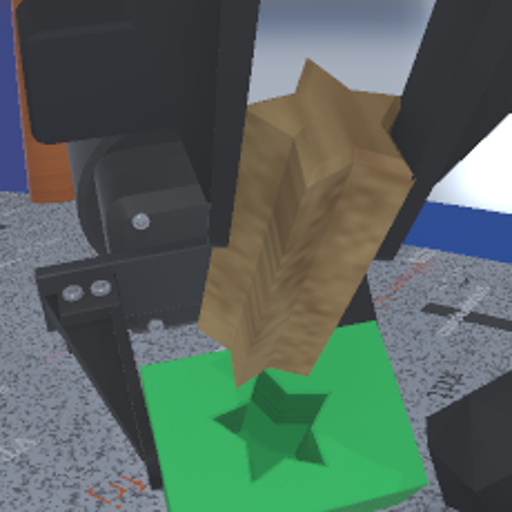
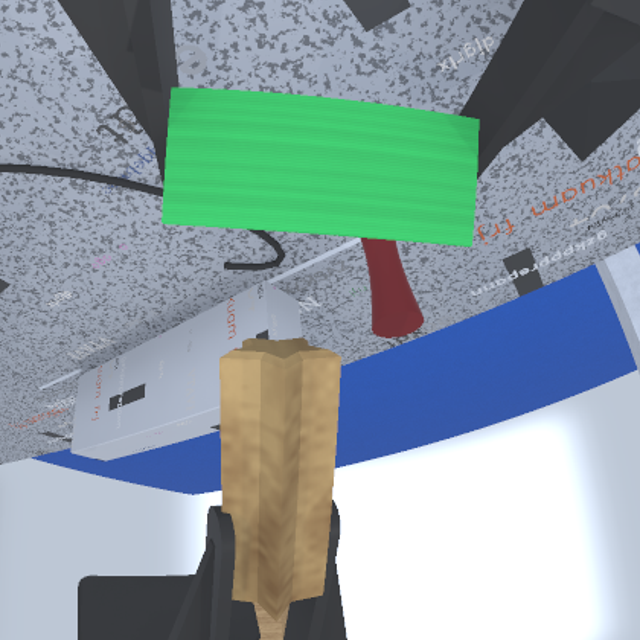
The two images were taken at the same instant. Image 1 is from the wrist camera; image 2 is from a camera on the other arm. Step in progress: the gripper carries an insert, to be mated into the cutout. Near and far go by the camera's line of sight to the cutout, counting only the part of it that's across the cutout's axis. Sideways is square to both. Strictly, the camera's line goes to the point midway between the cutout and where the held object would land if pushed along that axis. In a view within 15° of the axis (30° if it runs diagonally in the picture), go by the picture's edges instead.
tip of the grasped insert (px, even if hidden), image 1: (258, 339)
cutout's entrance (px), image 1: (276, 423)
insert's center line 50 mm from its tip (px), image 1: (321, 165)
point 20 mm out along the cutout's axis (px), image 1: (291, 391)
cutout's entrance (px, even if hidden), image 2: (301, 230)
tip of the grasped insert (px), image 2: (279, 346)
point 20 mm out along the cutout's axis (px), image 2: (293, 326)
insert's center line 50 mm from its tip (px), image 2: (273, 561)
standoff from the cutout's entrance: 22 mm
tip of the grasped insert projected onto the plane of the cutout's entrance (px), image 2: (288, 230)
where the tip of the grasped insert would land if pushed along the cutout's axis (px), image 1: (247, 380)
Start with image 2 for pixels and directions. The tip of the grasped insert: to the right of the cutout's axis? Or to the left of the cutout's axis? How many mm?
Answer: left, 2 mm
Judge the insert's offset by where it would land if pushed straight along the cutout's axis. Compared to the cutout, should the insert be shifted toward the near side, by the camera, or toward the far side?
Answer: Toward the far side, 11 mm.
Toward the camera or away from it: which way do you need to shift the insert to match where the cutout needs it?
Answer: Away
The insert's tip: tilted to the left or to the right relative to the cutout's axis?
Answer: left
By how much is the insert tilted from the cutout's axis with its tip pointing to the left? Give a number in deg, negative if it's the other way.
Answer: 3.9
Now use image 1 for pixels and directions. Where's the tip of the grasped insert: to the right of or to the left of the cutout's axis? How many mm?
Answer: left, 9 mm
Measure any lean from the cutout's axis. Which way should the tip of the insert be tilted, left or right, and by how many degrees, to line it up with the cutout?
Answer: Right, 2.1 degrees
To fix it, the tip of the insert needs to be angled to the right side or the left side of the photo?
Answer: It needs to be angled to the right side.
